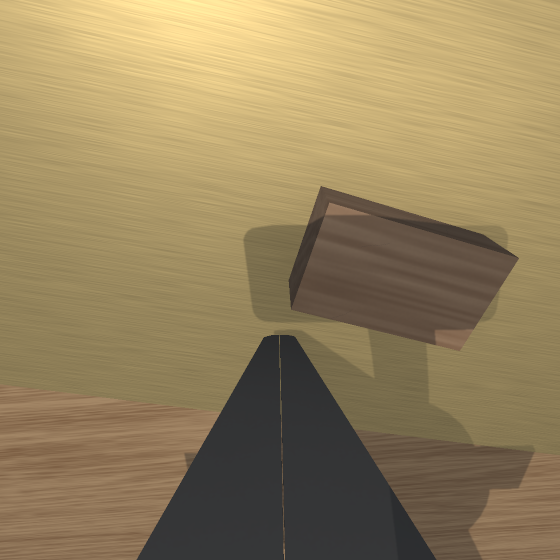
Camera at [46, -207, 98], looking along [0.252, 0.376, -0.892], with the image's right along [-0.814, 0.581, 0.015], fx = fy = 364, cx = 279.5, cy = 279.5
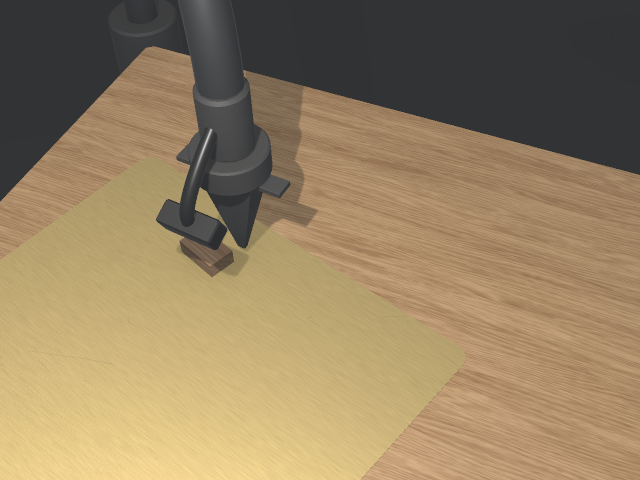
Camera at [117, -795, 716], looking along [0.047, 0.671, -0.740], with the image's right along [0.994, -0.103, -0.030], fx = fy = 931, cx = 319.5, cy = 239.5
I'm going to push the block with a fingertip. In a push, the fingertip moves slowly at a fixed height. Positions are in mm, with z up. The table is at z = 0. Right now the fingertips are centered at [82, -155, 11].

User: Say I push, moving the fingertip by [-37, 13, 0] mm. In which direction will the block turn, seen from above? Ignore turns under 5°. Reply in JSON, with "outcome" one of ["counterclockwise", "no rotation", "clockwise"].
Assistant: {"outcome": "counterclockwise"}

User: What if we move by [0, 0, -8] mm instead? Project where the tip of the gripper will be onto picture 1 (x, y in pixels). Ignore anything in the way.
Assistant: [278, 324]

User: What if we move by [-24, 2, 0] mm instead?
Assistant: [354, 304]
